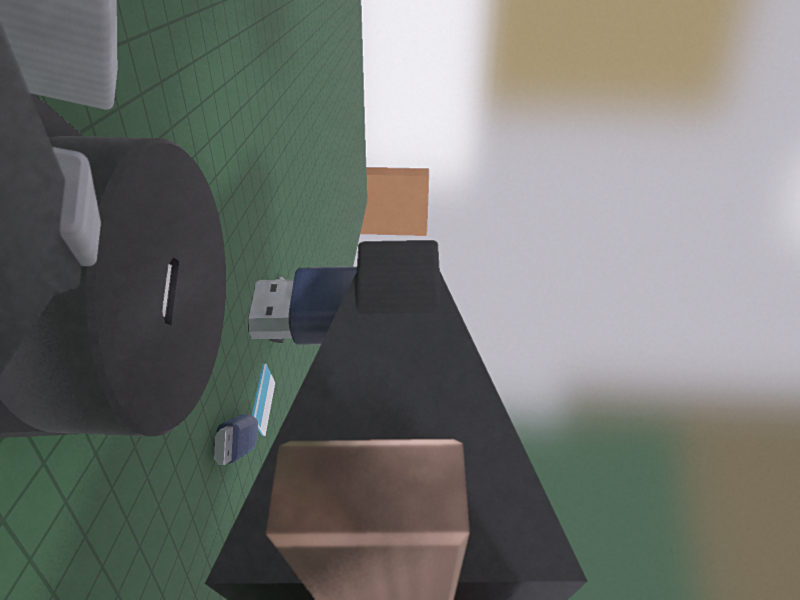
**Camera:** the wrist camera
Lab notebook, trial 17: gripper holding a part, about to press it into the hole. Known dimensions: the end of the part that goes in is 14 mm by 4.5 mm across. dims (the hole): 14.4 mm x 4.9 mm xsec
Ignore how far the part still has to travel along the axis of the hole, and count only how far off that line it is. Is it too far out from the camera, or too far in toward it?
Too far out from the camera, 1.0 mm.
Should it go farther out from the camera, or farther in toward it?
Farther in toward the camera, 1.0 mm.
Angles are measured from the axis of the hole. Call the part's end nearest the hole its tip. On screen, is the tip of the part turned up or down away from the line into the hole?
down
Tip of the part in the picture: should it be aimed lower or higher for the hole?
higher
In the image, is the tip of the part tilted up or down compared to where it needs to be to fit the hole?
down
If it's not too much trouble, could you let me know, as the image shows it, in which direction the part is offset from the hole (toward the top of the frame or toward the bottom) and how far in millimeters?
Toward the bottom of the frame, 2.9 mm
